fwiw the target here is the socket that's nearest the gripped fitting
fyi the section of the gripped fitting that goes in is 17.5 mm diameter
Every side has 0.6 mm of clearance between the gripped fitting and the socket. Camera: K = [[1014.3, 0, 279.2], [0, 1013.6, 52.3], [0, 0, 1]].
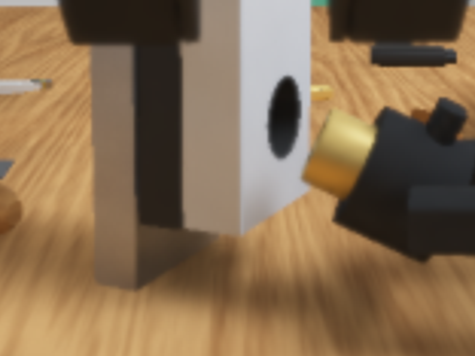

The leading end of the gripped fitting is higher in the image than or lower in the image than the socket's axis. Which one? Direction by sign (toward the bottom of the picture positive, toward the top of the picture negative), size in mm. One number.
+5.1
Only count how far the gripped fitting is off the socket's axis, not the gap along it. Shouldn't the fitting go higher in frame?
Yes
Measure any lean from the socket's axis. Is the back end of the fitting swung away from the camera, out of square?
Yes
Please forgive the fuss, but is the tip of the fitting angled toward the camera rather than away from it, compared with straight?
Yes
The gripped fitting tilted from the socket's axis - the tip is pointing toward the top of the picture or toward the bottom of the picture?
Up
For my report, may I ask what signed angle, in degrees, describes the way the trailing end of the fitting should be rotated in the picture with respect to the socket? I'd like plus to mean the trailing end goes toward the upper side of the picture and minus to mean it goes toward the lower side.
+19°
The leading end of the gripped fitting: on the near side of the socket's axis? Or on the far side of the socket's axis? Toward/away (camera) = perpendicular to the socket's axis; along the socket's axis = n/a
Near side
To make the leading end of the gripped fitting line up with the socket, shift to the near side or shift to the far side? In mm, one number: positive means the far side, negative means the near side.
+12.9
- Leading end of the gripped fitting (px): [315, 143]
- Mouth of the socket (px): [284, 117]
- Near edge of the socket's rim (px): [268, 115]
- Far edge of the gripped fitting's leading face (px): [316, 138]
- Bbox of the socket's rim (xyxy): [268, 78, 299, 157]
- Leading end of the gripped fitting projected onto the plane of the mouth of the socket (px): [260, 137]
